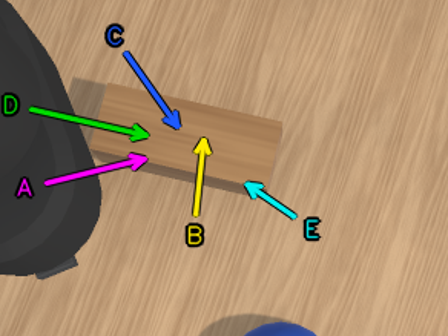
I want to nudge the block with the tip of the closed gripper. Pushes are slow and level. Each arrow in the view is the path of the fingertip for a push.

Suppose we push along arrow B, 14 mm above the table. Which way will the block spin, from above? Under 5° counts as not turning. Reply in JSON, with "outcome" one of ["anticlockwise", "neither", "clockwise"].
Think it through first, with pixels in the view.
The push goes from [195, 214] to [203, 140].
In the view, it goes mostly up.
The center of mass is at [189, 142].
The push's line passes right of the center of mass.
Pushing up, right of the center of mass, turns it counterclockwise.
Answer: {"outcome": "anticlockwise"}
